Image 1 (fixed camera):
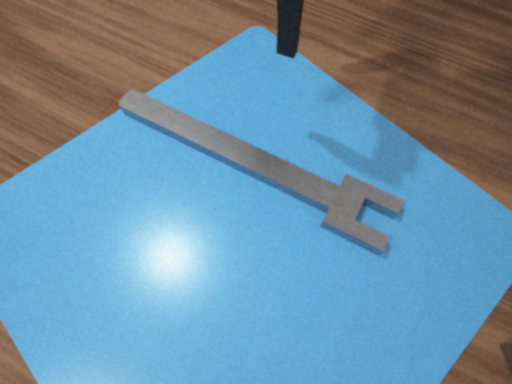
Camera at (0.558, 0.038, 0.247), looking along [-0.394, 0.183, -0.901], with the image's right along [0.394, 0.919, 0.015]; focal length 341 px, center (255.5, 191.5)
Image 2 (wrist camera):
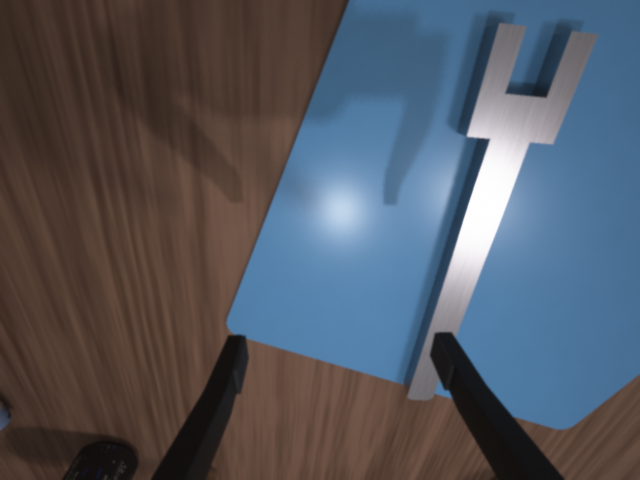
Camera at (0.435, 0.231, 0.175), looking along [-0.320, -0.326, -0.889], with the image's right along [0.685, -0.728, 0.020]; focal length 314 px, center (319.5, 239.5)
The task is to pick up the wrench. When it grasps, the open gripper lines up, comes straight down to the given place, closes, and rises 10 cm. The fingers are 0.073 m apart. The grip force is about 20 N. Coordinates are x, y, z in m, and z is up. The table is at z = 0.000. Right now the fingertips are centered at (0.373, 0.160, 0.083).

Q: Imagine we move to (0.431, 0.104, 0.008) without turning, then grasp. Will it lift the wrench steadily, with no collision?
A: Yes

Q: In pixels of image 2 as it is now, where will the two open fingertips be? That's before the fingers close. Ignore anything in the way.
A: (402, 244) and (521, 243)

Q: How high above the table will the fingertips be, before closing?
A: 0.008 m

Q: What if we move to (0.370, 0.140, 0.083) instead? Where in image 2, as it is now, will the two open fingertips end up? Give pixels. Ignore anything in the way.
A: (280, 373) and (454, 370)

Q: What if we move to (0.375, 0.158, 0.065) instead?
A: (260, 314) and (423, 312)

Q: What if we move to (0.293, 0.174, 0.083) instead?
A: (116, 425) and (275, 422)

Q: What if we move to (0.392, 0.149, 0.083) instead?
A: (299, 333) and (487, 330)

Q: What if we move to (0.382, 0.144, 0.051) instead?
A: (295, 303) and (442, 301)

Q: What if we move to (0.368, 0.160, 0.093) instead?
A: (235, 372) and (430, 369)

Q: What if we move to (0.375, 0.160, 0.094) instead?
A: (246, 364) and (446, 361)

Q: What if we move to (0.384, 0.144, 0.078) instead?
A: (296, 340) and (471, 337)
